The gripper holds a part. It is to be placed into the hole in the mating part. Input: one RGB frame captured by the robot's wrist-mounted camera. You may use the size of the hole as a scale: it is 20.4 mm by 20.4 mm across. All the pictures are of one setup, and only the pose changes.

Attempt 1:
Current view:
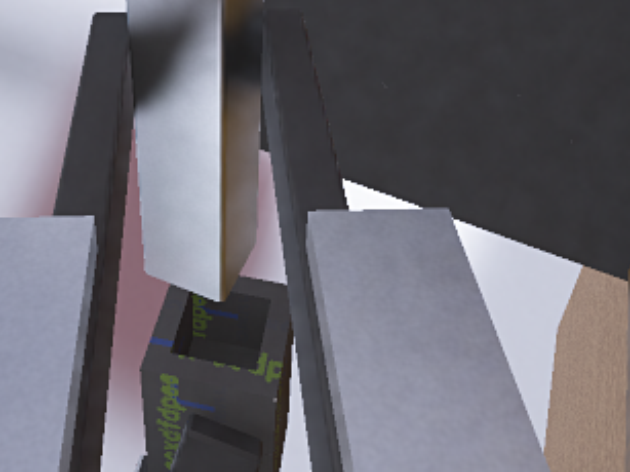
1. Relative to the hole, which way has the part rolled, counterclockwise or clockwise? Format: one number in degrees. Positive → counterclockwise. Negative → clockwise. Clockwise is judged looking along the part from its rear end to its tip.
-12
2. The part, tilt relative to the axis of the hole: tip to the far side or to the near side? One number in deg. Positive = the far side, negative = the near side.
2
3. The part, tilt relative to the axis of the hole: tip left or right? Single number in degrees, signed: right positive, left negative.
0
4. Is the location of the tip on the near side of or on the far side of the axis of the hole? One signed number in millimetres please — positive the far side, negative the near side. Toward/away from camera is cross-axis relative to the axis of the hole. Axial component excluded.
2.0
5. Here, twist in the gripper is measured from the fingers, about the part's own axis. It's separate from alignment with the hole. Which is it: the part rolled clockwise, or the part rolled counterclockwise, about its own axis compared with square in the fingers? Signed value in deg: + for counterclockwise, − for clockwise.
-26

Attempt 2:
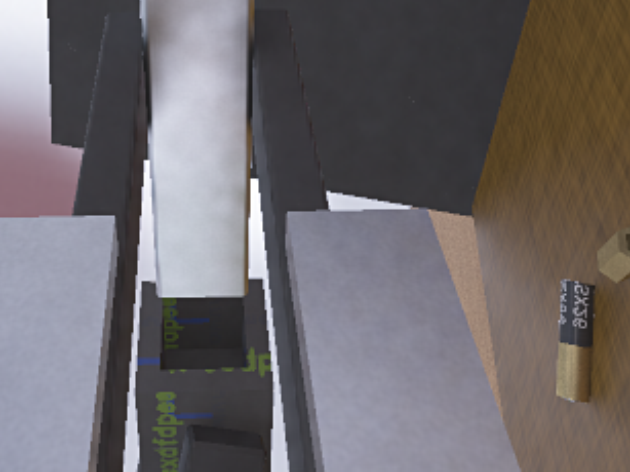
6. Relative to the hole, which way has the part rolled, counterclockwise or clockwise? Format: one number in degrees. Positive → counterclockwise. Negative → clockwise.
0
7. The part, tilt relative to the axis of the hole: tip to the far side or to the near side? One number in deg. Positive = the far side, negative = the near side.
0
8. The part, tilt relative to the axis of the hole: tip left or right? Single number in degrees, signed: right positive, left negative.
0
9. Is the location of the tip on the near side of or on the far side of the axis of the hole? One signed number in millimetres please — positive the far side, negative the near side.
0.0
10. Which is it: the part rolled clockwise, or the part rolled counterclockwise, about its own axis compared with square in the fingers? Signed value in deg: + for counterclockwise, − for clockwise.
0

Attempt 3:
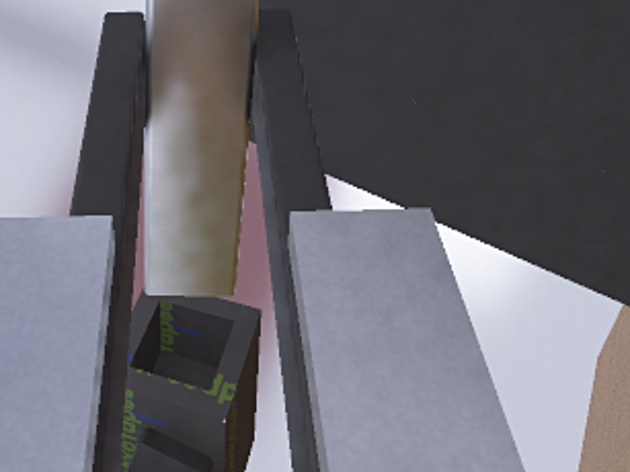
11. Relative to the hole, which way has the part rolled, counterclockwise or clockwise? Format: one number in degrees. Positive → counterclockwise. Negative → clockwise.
20
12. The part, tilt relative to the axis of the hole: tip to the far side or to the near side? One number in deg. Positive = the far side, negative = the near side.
0
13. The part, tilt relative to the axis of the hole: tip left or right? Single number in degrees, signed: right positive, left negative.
-2
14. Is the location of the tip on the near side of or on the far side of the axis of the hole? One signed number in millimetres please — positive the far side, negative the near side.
-0.6
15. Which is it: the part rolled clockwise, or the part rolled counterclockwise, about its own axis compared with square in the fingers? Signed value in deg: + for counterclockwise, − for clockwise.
0

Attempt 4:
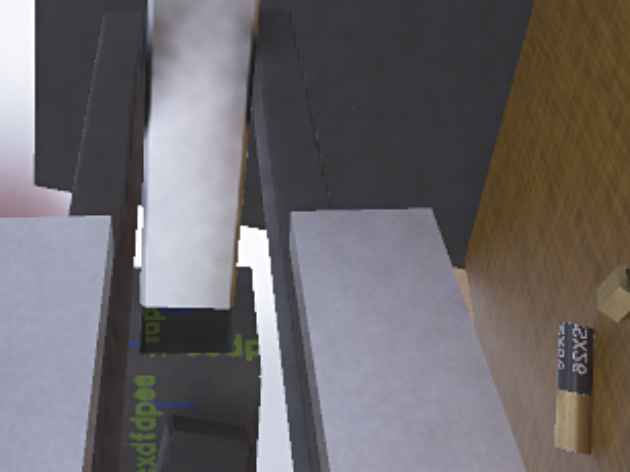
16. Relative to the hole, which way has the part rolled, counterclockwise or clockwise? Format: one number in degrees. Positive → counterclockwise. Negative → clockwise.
0
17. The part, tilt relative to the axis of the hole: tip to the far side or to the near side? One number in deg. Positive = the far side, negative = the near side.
0
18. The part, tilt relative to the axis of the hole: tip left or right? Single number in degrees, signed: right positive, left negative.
-2
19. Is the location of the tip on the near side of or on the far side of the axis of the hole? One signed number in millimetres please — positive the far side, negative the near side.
1.9
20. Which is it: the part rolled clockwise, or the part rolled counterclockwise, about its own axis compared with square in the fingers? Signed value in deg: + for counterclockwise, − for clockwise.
0

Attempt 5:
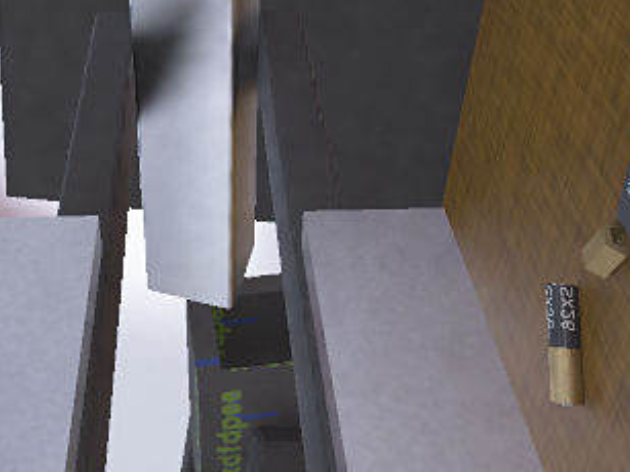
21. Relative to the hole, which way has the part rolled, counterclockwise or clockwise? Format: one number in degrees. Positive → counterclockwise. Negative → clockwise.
-23
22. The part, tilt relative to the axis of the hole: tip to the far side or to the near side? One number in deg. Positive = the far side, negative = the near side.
2
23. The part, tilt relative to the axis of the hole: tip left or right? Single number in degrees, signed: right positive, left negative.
0
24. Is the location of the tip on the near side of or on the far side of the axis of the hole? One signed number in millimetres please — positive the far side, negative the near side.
2.7
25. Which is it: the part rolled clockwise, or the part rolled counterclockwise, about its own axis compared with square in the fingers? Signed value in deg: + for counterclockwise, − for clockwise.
-18

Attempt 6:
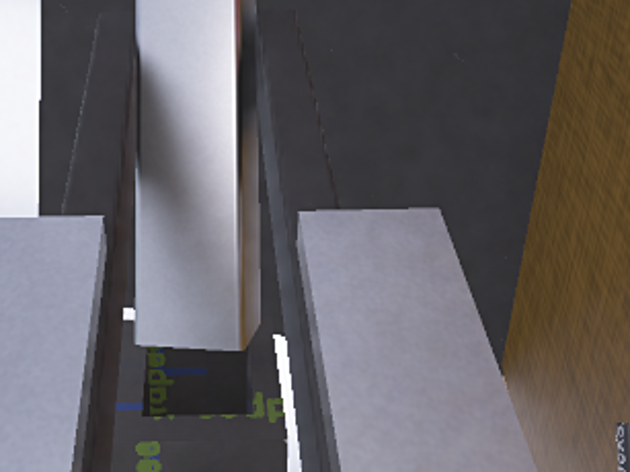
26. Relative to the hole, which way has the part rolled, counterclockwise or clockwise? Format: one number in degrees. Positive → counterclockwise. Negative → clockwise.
-14
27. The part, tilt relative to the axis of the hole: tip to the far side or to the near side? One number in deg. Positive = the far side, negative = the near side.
-25
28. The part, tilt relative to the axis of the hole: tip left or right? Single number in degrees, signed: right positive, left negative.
-1
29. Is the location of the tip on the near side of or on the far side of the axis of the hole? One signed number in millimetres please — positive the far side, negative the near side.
-2.2
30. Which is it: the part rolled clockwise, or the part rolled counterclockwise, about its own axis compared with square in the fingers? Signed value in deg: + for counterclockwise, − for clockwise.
-13

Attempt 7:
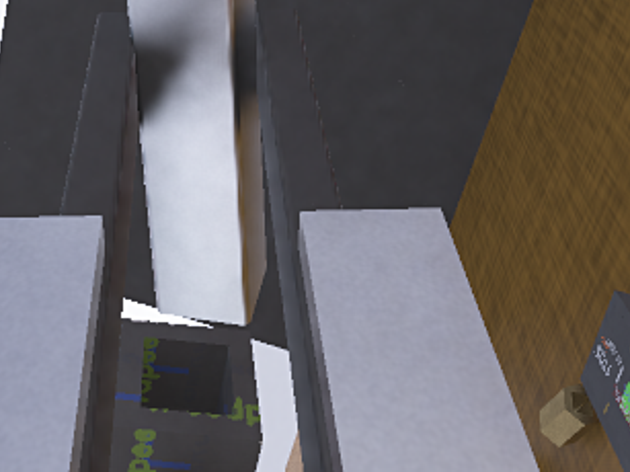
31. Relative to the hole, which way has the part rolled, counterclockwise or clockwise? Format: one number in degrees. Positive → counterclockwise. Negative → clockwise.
-17
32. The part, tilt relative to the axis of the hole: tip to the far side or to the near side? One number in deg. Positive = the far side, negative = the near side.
2
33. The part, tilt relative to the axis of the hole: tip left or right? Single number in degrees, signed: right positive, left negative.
12
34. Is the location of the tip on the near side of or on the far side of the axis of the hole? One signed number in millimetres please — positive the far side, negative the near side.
1.1
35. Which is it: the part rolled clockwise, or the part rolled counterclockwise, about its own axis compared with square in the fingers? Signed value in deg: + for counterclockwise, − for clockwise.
-16

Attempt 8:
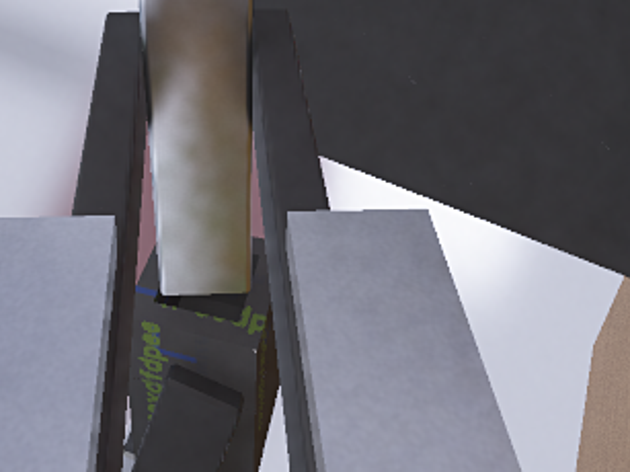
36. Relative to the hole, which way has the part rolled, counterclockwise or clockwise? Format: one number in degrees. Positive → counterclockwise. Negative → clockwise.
18
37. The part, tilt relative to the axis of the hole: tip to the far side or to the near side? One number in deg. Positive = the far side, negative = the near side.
1
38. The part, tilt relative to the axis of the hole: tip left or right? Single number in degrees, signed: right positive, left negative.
1
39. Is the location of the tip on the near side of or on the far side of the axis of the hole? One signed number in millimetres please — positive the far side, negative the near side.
-2.5
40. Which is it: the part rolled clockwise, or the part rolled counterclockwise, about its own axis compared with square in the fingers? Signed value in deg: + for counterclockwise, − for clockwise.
0
